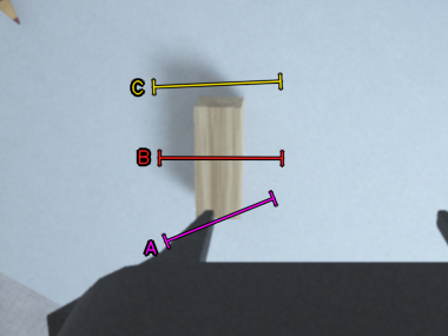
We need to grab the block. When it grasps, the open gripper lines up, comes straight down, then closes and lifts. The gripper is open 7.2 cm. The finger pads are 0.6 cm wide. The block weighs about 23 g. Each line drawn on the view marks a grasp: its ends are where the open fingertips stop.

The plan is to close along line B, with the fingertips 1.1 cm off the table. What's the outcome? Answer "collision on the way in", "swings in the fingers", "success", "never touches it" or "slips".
success
